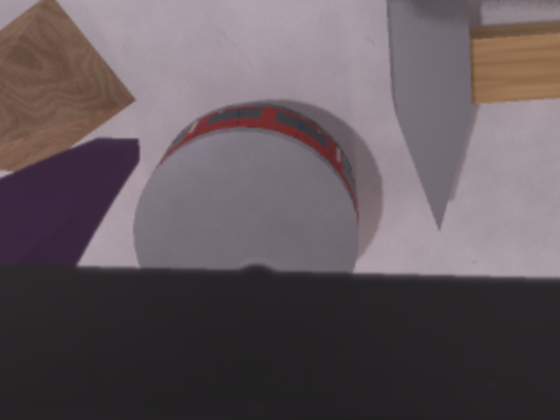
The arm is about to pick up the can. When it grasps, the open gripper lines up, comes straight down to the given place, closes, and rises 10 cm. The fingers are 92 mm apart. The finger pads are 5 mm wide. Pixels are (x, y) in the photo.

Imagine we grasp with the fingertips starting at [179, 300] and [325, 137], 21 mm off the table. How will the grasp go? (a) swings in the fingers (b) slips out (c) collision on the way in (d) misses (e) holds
e
